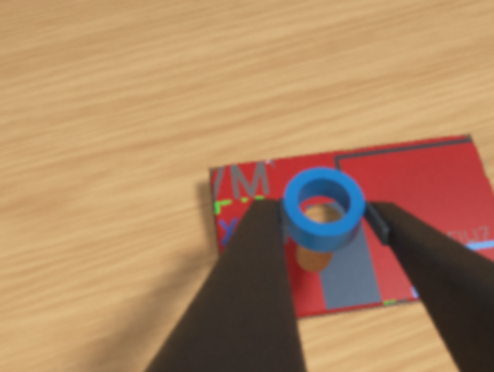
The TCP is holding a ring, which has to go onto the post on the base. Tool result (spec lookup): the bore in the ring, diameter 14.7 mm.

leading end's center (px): x=321, y=218
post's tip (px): x=322, y=223
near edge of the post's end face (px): x=317, y=241
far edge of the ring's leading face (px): x=330, y=187
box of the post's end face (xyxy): [302, 204, 343, 242]
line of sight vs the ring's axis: 31 deg
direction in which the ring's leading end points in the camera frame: [0.03, 0.65, 0.76]
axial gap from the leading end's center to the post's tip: 4.1 mm
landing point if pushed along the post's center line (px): x=319, y=223
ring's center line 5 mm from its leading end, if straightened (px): x=323, y=211

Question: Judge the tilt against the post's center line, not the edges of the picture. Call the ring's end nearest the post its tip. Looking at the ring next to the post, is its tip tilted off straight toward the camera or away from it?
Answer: Its tip is tilted off toward the camera.

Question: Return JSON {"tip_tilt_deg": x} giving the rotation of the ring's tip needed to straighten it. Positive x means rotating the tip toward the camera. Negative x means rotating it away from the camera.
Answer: {"tip_tilt_deg": -10}

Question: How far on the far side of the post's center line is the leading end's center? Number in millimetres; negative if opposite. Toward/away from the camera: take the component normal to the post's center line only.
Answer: -0.3

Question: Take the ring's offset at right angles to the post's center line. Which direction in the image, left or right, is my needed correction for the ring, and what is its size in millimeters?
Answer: Right, 0.8 mm

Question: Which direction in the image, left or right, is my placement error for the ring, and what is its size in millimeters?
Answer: Left, 0.8 mm
